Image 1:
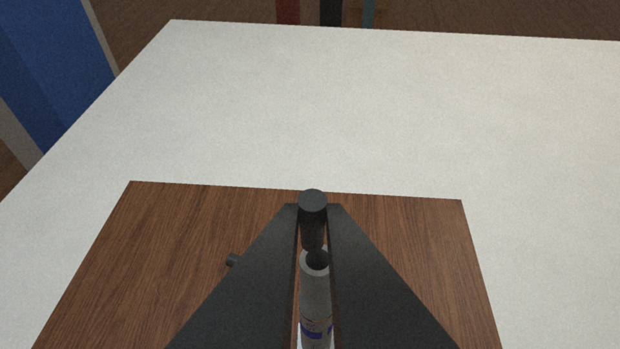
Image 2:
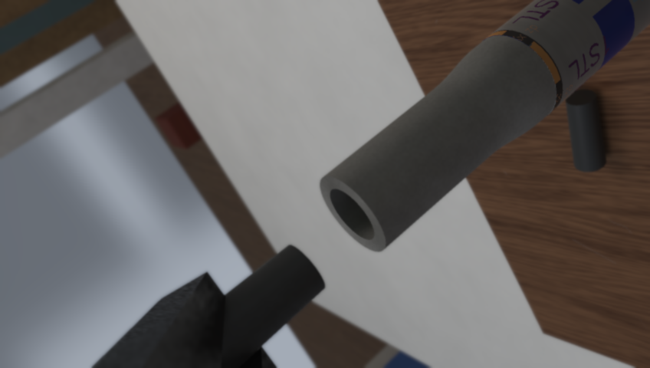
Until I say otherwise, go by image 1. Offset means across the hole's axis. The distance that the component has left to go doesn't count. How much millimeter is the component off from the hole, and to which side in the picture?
3 mm to the left

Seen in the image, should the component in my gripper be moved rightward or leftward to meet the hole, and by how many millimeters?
Rightward, 3 mm

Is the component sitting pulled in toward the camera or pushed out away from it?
Pushed out away from the camera, 1 mm.

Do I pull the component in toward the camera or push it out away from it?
Pull it in toward the camera, 1 mm.

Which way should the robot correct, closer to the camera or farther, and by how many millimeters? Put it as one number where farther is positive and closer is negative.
-1 mm
